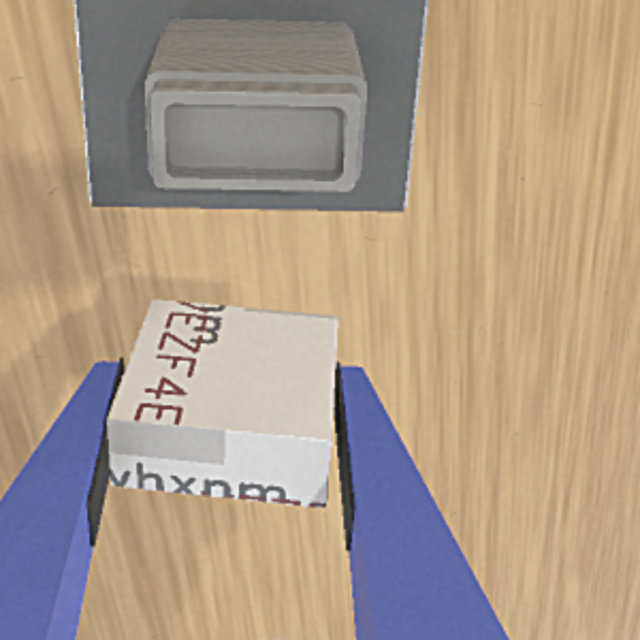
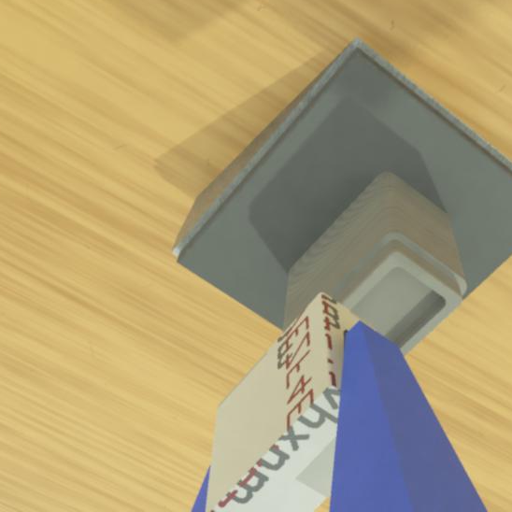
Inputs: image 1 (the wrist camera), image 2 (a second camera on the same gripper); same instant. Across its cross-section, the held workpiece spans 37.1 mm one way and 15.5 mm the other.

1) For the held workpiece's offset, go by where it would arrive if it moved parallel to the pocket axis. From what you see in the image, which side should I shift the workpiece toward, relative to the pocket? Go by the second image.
The right

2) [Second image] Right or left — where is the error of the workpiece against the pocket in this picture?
Left

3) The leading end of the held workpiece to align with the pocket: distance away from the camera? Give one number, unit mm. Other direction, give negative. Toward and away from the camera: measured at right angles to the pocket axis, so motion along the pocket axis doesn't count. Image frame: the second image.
17.4

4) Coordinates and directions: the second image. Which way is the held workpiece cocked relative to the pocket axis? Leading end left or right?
left

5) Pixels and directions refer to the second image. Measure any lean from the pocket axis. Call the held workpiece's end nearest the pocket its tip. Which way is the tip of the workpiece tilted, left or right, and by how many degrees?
Left, 4.0 degrees

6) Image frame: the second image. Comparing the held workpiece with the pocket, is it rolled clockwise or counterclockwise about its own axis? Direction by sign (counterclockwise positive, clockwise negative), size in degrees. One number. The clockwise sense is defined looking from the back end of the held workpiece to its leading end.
-0.3

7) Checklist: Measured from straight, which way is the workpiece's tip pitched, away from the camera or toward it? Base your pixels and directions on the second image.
The tip is pitched 4.6° away from the camera.
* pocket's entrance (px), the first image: (255, 143)
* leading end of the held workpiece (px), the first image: (243, 338)
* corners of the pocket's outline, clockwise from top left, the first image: (163, 103), (347, 107), (342, 181), (166, 178)
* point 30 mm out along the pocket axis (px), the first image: (252, 215)
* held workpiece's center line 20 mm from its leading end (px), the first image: (228, 412)
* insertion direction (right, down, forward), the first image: [-0.01, -0.42, 0.91]
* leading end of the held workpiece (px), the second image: (295, 368)
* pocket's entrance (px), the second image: (373, 331)
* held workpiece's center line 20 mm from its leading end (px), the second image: (297, 430)
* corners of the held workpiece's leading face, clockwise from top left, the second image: (321, 290), (376, 328), (271, 440), (215, 407)
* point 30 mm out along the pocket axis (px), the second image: (378, 412)
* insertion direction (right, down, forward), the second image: [-0.01, -0.42, 0.91]
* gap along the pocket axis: 35.0 mm
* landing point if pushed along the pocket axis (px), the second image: (302, 277)
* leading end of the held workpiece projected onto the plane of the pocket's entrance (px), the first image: (247, 239)

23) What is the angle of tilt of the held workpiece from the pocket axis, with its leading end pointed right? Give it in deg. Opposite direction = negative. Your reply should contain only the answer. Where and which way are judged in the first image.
6.1

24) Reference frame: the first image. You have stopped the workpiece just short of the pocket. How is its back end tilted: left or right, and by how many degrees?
Left, 6.1°
